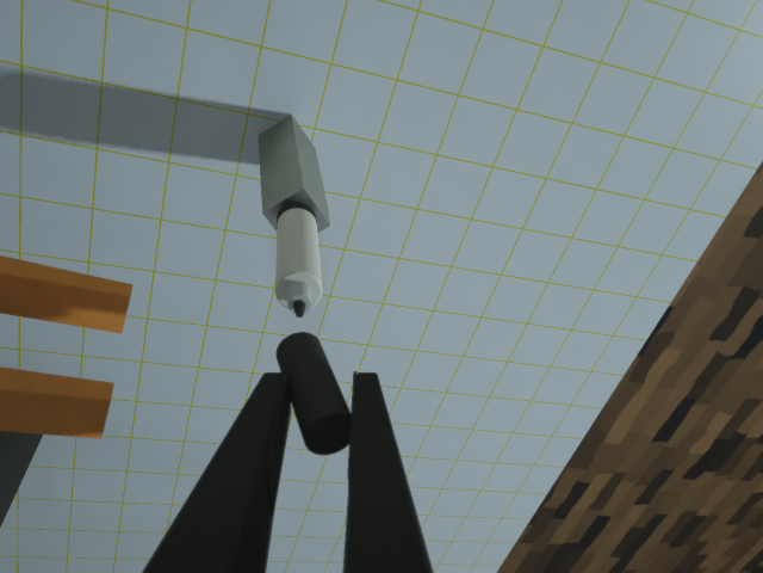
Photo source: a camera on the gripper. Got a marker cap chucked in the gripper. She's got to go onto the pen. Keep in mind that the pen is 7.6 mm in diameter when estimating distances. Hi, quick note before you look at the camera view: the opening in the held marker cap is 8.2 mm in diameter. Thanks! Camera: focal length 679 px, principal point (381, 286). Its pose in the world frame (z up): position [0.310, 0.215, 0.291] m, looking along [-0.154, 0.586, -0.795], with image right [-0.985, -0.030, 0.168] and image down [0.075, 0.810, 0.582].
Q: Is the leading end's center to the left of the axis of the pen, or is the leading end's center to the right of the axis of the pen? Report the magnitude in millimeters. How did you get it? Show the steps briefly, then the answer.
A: Leading end at (298, 350), pen at (299, 314)
Gap along the axis ≈ 23.2 mm
Pushed straight on, it lands at (297, 302)
Its miss has a component of 2.0 px left
Scale that way ≈ 3.5 px/mm
Offset = 2.0 / 3.5 = 0.6 mm
So: 0.6 mm left
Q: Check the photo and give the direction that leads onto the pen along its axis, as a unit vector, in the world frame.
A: [-0.05, 0.09, -0.99]
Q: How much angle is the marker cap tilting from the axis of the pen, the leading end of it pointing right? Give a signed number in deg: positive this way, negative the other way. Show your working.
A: Leading end at (298, 350)
30 mm back along its center line: (328, 428)
If it were straight, that would be at (300, 431)
The difference has a component of 27.9 px right
At about 4.55 px/mm, that's 27.9 / 4.55 = 6.1 mm
Its tail end leans asin(6.1 / 30) = 12° that way, so its leading end points left
So: -12
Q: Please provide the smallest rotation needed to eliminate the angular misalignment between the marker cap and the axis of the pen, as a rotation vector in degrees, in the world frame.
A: [1, 12, 1]
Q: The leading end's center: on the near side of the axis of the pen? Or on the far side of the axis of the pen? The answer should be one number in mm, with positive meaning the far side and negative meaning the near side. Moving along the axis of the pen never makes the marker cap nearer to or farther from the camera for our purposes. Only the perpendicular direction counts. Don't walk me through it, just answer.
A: -4.1
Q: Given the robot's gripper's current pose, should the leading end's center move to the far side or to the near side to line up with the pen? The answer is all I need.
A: far side
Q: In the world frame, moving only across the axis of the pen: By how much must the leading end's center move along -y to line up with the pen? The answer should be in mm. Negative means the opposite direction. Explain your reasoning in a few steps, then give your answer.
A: Move right ≈ 0.6 mm, along [-1.00, 0.02, 0.05]
Move to the far side ≈ 4.1 mm, along [0.02, 1.00, 0.08]
y: 0.6 × 0.02 + 4.1 × 1.0 = 4.1 mm
So: -4.1
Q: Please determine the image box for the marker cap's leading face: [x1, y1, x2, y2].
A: [275, 331, 320, 369]
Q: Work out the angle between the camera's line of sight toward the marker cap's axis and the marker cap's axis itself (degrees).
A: 38
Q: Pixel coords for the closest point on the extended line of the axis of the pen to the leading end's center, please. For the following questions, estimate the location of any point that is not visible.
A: (301, 363)
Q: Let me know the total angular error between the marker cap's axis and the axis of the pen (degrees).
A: 12
